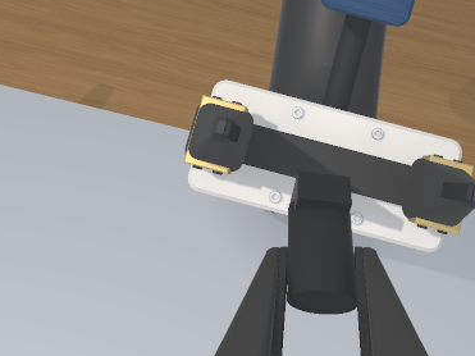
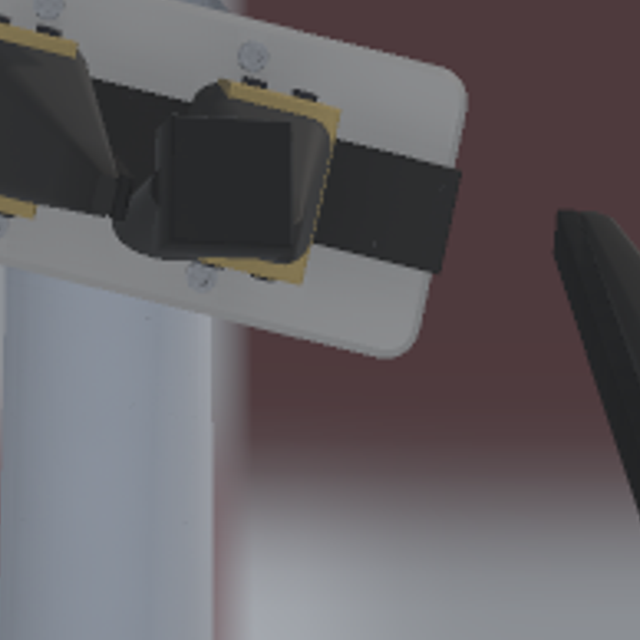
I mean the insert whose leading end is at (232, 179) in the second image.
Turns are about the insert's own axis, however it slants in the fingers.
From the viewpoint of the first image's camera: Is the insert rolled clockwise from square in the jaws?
yes

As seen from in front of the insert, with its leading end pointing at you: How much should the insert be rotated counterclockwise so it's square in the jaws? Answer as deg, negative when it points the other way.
-11

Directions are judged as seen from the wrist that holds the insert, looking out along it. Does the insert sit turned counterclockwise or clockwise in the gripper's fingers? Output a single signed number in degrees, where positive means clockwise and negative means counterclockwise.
11

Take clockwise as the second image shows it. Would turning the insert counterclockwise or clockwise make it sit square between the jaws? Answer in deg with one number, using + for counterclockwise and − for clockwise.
-11

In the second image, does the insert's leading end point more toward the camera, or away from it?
toward
